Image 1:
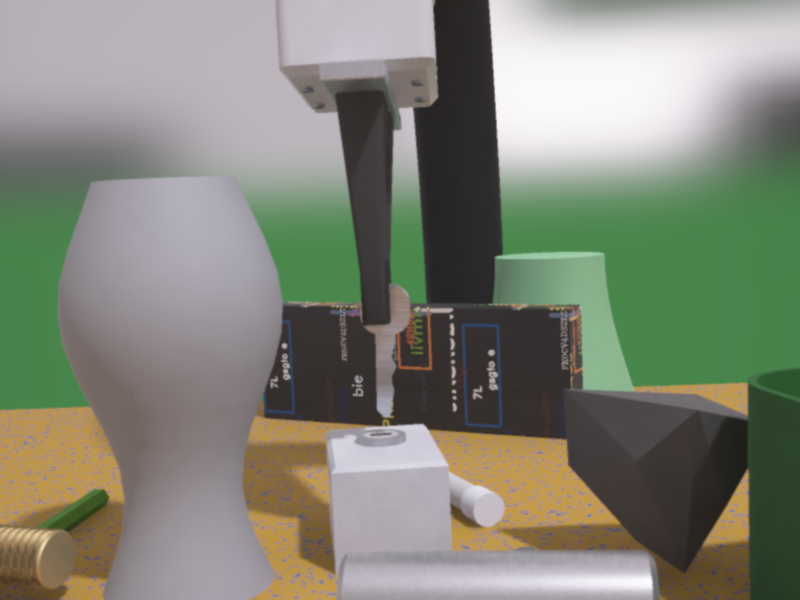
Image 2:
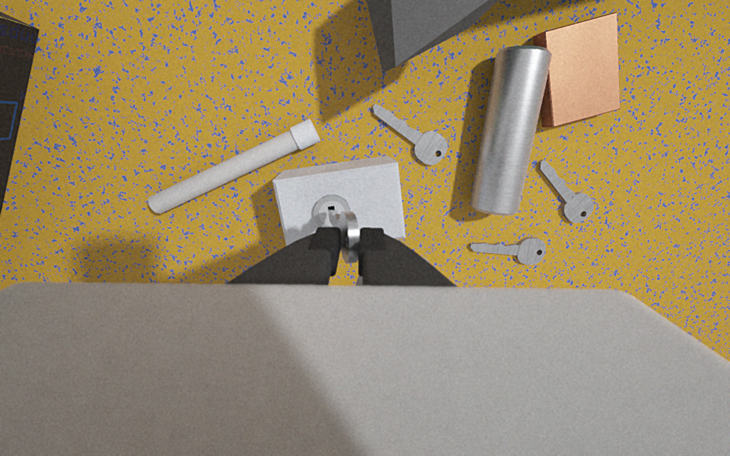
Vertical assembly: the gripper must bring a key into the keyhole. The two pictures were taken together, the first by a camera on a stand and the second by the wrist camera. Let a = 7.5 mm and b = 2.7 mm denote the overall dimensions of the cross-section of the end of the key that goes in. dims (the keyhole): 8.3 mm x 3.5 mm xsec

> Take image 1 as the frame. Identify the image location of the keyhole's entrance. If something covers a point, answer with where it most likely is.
(381, 434)
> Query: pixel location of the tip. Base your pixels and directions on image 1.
(387, 415)
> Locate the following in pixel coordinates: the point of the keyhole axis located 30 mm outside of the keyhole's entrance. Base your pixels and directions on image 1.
(377, 357)
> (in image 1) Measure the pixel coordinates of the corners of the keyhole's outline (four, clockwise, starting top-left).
(370, 434), (391, 432), (392, 434), (370, 436)
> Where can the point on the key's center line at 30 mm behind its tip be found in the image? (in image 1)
(385, 341)
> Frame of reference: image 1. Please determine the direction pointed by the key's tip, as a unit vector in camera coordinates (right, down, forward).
[0.01, 0.96, 0.27]
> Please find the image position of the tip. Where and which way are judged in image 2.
(331, 212)
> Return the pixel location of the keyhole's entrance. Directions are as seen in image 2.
(332, 213)
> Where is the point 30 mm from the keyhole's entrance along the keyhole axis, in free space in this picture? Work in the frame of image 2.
(331, 231)
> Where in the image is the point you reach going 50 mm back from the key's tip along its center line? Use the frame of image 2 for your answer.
(352, 242)
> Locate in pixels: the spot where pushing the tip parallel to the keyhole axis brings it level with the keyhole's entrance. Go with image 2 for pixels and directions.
(331, 208)
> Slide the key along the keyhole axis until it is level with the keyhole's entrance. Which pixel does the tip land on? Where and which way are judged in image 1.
(387, 434)
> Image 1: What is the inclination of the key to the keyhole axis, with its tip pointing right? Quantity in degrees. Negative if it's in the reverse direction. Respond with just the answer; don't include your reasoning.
-1
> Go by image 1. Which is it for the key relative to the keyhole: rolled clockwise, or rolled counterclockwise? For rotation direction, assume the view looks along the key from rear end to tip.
Clockwise
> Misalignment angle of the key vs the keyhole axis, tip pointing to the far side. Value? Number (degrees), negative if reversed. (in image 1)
+10
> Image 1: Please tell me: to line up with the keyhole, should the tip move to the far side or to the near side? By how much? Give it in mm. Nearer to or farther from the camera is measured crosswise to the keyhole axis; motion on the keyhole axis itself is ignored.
Near side, 0.1 mm
